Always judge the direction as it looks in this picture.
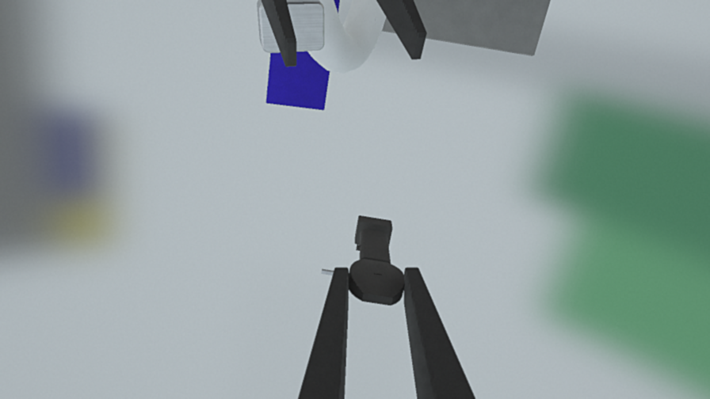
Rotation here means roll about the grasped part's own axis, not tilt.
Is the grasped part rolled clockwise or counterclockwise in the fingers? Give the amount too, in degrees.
clockwise, 10°
